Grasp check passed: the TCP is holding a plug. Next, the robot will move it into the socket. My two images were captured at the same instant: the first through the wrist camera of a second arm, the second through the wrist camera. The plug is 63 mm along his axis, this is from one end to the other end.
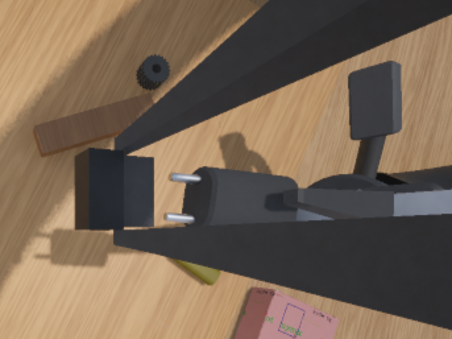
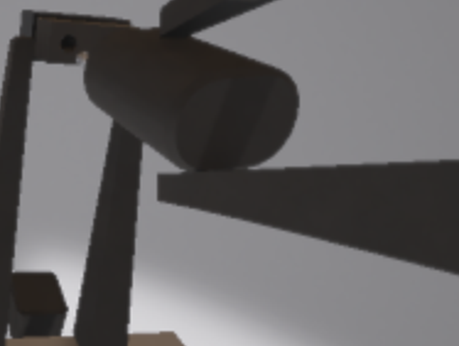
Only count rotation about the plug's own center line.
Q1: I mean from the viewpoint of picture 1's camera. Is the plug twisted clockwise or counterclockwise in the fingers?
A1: clockwise

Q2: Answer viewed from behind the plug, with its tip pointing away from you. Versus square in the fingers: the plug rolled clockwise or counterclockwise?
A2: counterclockwise
